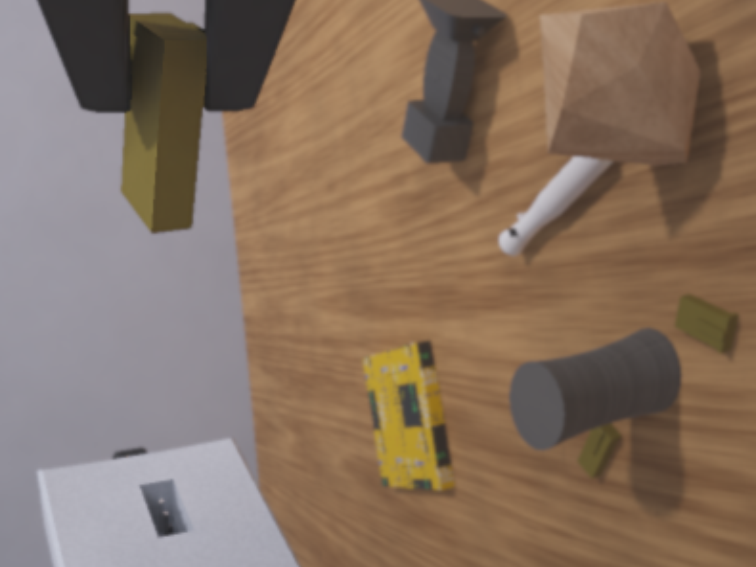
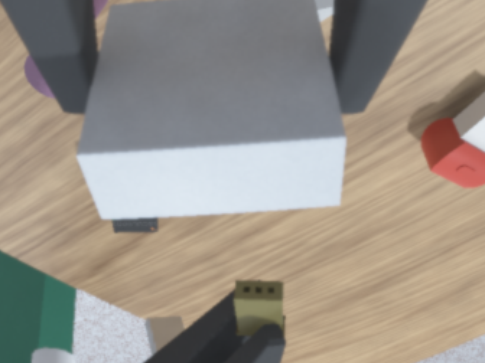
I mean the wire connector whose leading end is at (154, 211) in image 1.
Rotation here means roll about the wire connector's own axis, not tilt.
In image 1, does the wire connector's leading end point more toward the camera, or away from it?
Away

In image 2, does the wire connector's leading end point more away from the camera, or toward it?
Toward

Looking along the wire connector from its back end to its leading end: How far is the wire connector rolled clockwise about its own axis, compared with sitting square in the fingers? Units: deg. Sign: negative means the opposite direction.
-21
